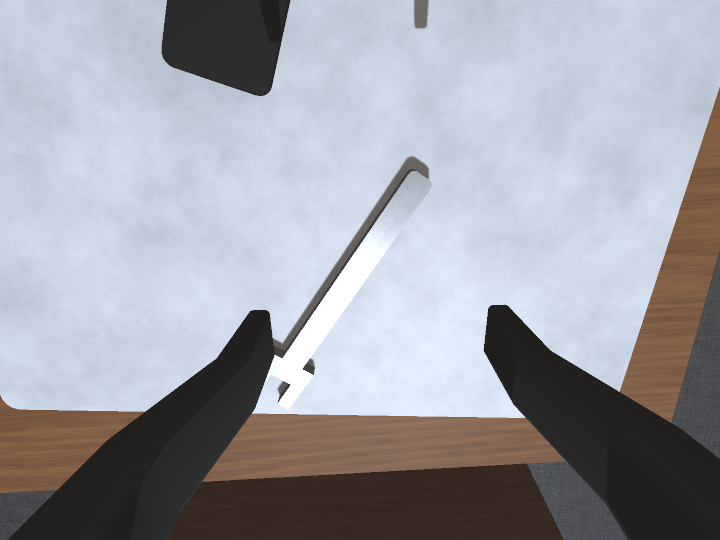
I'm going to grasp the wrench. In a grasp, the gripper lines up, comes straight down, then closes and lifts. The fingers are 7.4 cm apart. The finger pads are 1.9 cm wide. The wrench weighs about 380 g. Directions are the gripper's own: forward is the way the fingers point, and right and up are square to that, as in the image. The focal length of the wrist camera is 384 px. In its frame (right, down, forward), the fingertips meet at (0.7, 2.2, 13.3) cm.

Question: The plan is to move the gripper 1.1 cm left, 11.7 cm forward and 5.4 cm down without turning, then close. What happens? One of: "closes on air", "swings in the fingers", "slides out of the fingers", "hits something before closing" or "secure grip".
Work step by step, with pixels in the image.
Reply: Open fingertips: (300, 315) and (409, 312)
Their height above the table: 3.8 cm
Way in: clear.
Between the pads: nothing. They close 2.7 cm short of it.
Answer: closes on air
